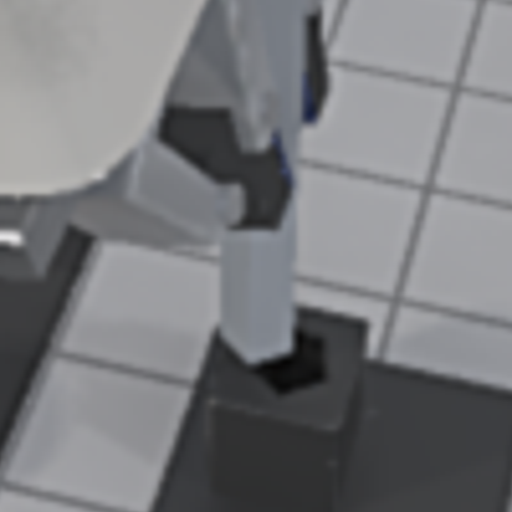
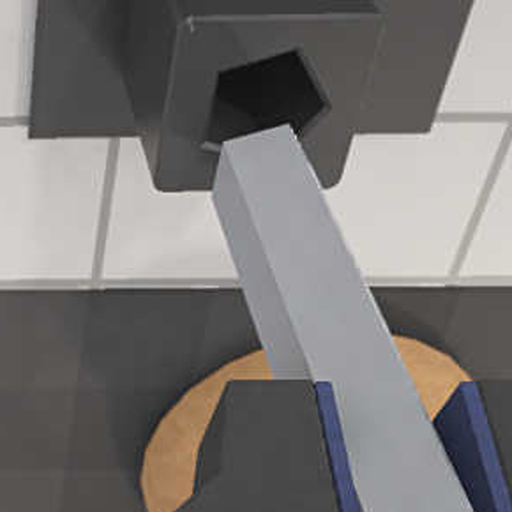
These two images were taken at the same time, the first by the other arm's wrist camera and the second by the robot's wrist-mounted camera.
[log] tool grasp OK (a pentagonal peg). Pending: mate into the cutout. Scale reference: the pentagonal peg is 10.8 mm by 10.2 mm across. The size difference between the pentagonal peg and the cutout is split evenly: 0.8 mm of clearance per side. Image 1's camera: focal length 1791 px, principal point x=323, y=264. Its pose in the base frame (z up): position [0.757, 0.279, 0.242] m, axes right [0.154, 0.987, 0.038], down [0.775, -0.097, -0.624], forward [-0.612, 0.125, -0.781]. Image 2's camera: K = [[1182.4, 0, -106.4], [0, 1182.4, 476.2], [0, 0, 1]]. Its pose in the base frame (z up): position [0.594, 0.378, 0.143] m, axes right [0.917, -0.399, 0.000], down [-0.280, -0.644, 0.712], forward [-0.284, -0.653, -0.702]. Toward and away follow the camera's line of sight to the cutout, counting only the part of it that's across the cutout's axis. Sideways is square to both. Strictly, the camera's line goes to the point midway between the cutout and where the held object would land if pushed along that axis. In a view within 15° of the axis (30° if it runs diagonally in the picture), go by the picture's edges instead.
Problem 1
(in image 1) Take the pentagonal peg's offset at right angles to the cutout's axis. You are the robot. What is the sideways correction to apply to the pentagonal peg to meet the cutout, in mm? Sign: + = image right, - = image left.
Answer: +4.6 mm
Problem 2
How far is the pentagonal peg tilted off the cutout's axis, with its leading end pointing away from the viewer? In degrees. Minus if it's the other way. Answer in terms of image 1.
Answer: 0
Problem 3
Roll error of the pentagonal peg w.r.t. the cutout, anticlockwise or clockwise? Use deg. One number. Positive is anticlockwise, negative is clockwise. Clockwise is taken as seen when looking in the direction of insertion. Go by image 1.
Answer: -1
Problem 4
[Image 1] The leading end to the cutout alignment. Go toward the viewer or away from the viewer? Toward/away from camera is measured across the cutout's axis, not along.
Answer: Toward
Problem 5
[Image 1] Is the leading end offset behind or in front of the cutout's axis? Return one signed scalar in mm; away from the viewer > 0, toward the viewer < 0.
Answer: 1.4
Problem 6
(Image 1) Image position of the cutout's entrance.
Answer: x=290, y=358
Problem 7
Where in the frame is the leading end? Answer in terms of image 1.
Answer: x=259, y=333
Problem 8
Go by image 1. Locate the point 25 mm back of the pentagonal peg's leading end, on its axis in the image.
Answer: x=261, y=222
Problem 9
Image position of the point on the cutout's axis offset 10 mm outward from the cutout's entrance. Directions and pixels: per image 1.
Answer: x=291, y=317
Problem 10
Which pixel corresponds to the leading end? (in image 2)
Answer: x=260, y=170
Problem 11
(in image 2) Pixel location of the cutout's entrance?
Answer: x=263, y=109
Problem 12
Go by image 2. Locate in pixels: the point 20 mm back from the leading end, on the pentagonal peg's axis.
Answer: x=306, y=282
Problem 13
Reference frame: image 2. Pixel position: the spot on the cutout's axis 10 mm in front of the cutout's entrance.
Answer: x=285, y=159
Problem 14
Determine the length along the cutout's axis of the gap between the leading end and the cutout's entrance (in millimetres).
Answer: 4.1 mm
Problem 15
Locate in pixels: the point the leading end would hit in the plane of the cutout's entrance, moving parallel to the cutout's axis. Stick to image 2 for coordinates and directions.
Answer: x=251, y=150
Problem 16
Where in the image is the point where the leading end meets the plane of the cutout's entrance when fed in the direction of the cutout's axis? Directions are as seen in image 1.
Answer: x=259, y=349
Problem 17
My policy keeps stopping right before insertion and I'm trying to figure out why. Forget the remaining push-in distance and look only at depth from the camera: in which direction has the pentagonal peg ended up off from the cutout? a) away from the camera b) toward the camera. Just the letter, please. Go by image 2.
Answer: a
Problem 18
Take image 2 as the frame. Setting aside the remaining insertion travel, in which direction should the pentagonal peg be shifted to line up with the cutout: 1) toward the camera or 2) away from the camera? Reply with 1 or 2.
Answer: 1
